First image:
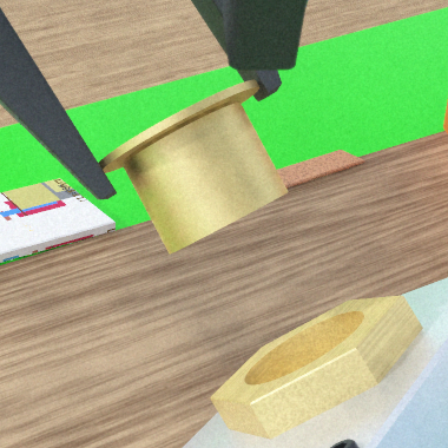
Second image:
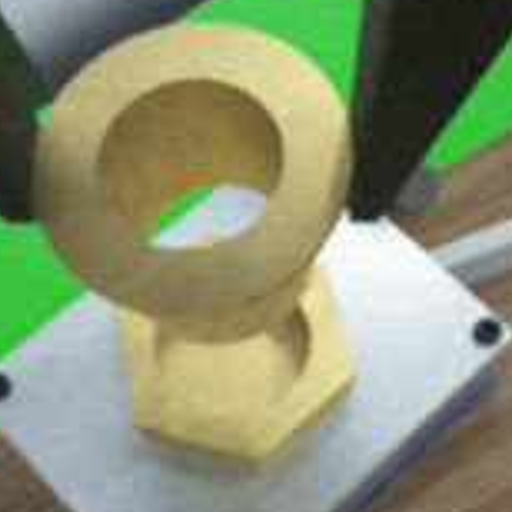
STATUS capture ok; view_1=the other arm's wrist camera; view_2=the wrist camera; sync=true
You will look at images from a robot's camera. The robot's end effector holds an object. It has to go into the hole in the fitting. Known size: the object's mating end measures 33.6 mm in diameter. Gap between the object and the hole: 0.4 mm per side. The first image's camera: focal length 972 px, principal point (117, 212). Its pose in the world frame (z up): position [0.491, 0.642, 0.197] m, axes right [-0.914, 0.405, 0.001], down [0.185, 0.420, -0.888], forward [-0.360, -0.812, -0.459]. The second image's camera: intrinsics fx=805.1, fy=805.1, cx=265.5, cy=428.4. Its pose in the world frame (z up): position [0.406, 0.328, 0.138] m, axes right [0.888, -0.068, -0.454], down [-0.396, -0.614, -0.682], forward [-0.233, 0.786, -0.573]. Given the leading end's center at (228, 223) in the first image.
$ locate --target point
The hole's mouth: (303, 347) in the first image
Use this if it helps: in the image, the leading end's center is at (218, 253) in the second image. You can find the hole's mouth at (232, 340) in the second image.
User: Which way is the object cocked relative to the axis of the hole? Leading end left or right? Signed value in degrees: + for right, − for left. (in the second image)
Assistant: 4
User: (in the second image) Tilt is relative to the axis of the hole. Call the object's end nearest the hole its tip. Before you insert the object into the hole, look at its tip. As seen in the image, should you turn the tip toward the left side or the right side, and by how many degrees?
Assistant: The left side, 4 degrees
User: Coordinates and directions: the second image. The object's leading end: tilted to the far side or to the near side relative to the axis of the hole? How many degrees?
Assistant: far side, 3°
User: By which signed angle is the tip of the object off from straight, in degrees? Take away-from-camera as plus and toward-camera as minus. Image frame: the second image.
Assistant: +3°
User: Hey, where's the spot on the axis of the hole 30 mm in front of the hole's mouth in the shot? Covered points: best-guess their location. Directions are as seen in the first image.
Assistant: (241, 245)
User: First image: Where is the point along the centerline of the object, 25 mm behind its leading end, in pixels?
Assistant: (182, 135)
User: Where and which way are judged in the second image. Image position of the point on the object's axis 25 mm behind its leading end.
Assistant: (193, 173)
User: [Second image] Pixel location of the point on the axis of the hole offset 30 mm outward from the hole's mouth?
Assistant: (221, 271)
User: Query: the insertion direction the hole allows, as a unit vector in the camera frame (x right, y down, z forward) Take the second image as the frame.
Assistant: [0.02, 0.31, 0.95]
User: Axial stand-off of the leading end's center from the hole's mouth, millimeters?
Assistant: 36.5 mm
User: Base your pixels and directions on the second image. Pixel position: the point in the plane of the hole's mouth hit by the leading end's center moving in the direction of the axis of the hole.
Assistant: (232, 341)
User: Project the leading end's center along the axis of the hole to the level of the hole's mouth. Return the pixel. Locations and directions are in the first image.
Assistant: (303, 347)
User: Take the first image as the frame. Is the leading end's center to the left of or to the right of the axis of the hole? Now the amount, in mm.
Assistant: 0.0 mm
